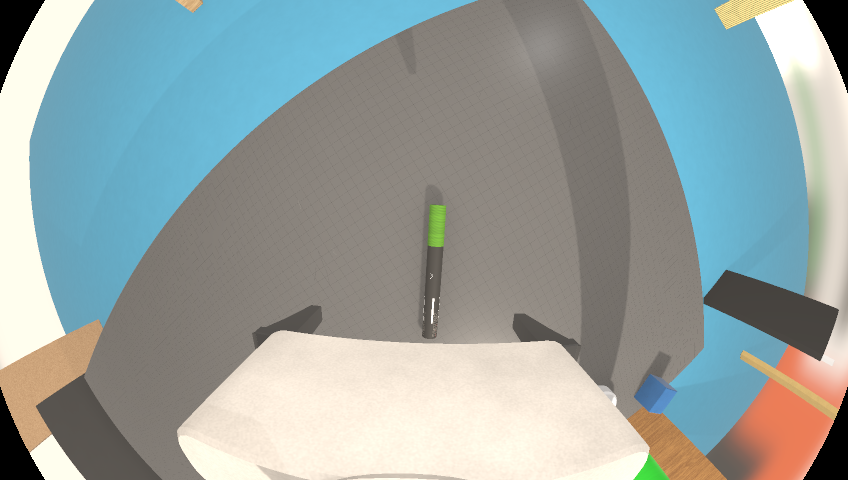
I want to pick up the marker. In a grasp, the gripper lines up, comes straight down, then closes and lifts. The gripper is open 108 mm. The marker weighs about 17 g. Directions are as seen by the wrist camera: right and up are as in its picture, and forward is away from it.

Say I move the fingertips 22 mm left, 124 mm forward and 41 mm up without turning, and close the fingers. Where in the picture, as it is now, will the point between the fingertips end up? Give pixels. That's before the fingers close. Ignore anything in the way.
(397, 242)

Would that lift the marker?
No.

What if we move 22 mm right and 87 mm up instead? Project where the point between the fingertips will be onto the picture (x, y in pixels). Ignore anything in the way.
(457, 159)

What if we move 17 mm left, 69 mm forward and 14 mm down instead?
(397, 312)
